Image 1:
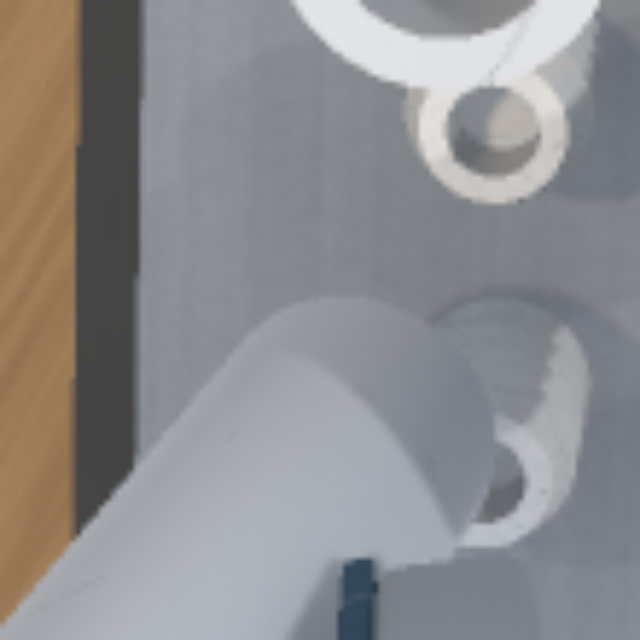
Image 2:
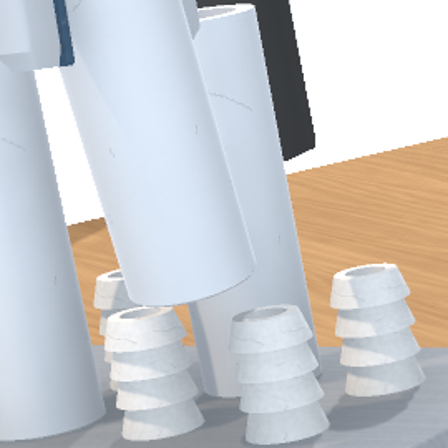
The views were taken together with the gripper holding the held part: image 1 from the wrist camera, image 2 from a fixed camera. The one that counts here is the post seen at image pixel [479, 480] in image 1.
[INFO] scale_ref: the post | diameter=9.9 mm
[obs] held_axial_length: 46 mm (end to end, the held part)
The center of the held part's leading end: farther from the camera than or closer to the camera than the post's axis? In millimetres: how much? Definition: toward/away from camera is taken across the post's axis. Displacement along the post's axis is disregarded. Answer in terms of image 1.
Closer, 3.1 mm
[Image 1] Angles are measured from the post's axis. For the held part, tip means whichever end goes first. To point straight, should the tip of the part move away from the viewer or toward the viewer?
away
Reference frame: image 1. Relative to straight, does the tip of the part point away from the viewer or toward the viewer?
toward
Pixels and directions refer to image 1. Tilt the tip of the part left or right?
Left
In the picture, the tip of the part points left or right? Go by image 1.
right
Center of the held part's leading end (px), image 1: (357, 430)
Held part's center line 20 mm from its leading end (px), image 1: (238, 595)
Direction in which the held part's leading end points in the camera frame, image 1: [0.24, -0.23, 0.94]
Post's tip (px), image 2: (265, 313)
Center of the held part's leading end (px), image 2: (193, 281)
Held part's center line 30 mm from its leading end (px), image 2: (118, 30)
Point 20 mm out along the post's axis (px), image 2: (232, 143)
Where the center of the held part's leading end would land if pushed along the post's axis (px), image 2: (202, 327)
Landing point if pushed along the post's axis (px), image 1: (369, 392)
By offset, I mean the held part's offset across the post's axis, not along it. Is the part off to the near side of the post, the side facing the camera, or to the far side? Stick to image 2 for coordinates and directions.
near
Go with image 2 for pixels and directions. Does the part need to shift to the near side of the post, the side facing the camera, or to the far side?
far
